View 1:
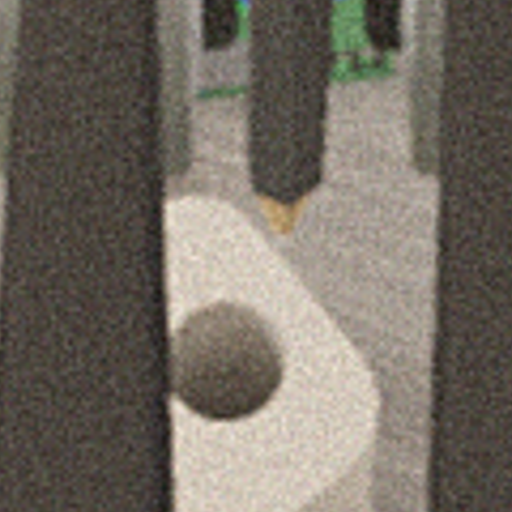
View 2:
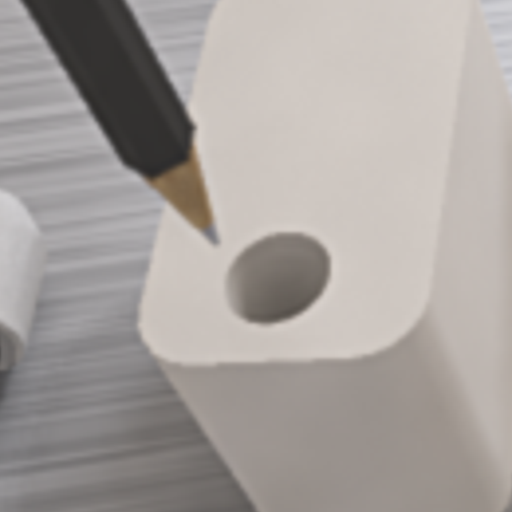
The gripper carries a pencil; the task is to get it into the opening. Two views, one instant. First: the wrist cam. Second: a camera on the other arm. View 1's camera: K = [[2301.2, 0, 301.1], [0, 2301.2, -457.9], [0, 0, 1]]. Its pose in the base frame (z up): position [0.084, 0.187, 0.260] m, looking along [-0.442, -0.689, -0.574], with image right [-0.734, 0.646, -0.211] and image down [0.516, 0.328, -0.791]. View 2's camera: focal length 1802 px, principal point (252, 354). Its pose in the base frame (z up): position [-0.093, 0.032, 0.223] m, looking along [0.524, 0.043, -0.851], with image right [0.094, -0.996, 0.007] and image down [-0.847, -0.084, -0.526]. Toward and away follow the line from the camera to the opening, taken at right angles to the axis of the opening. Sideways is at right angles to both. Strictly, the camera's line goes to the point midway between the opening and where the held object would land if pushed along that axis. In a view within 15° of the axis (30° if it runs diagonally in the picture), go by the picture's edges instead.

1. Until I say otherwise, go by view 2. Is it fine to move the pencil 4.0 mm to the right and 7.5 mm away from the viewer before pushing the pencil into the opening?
No. Tilt the pencil's back end 3° away from the viewer, pivoting on its leading end. Then make that move, and guide it straight in.
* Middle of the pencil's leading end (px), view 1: (282, 244)
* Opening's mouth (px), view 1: (225, 360)
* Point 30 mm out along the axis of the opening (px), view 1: (218, 256)
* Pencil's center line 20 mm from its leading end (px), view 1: (284, 156)
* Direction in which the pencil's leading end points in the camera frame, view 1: [-0.02, 0.66, 0.75]
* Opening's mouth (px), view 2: (277, 277)
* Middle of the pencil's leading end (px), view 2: (216, 243)
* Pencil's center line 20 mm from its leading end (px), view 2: (149, 129)
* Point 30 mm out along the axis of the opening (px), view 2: (186, 111)
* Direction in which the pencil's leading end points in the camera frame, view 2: [0.31, 0.51, 0.80]
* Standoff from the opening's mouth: 18.2 mm
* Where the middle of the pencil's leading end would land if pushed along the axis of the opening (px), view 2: (270, 337)
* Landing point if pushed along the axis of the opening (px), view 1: (283, 307)
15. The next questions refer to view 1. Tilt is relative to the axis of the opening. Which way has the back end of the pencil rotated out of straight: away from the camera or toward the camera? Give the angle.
Away from the camera, 2°
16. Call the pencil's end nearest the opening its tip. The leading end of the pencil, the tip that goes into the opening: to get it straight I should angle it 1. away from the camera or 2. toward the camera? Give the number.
1
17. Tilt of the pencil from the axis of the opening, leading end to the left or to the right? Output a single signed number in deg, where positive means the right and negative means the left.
-1
